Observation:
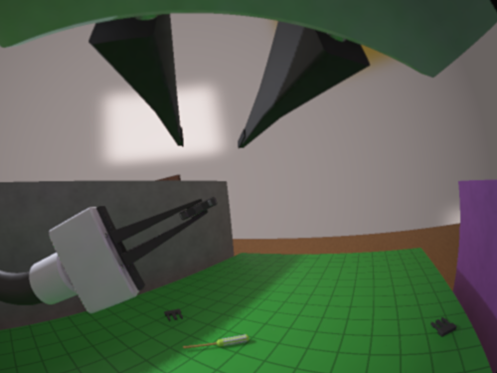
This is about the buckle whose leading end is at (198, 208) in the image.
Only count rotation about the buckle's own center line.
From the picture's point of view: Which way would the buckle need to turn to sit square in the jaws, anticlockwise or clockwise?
Anticlockwise

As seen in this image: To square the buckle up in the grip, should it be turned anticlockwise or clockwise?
Anticlockwise

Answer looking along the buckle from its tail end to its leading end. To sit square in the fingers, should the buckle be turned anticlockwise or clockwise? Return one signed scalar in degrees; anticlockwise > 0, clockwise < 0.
-2.1
